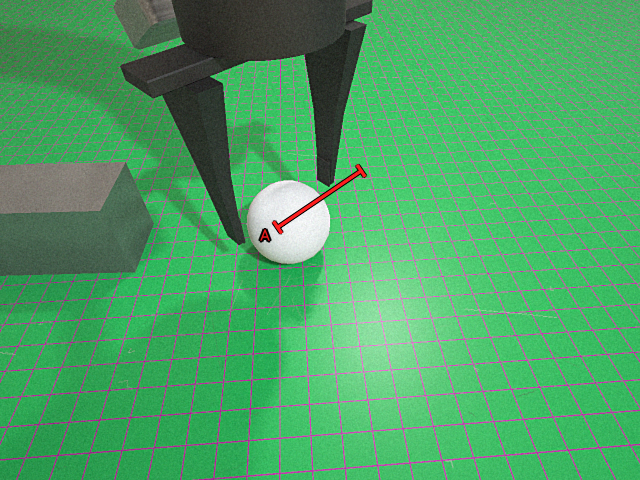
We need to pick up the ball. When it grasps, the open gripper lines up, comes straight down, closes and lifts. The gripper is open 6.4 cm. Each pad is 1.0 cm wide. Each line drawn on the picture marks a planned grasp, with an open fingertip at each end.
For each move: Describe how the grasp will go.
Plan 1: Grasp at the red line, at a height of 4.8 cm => The fingers miss it, and close on air.
